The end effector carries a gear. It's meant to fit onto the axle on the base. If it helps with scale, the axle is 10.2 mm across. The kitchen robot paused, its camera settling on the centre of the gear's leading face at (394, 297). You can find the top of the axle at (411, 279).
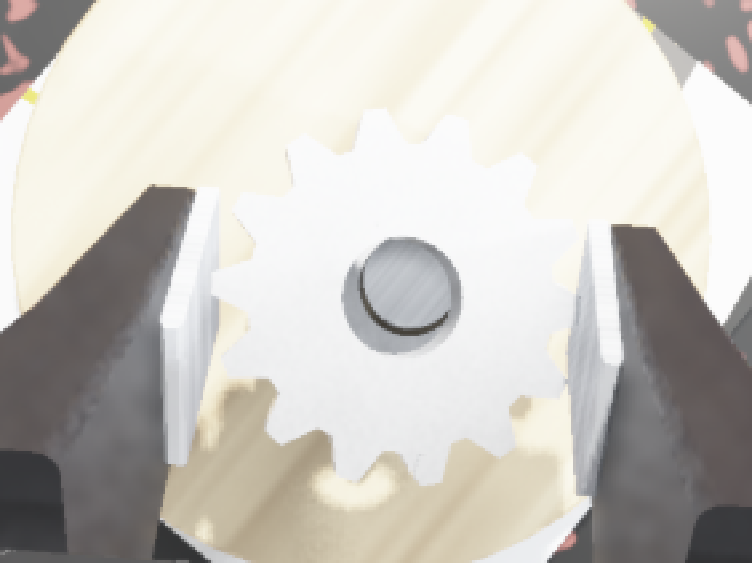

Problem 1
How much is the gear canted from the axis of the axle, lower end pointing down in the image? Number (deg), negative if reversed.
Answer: -2

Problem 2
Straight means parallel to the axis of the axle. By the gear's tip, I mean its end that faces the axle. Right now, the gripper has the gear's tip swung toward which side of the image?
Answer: Left

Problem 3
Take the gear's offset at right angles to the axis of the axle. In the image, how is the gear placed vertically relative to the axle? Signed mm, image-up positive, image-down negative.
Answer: -1.9 mm

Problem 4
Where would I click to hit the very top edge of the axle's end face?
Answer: (411, 232)

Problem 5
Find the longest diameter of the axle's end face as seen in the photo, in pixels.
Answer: 95 px

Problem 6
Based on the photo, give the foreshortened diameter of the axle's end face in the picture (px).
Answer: 95 px

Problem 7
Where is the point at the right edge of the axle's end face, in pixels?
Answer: (459, 279)

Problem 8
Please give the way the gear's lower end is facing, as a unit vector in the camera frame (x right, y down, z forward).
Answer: [-0.13, 0.01, 0.99]

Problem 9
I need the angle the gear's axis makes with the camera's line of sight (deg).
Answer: 5°

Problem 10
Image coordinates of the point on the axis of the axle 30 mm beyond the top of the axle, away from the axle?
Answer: (415, 265)

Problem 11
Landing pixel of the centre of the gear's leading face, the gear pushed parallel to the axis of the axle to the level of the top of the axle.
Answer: (394, 297)

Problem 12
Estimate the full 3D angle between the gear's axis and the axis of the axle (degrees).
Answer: 5°
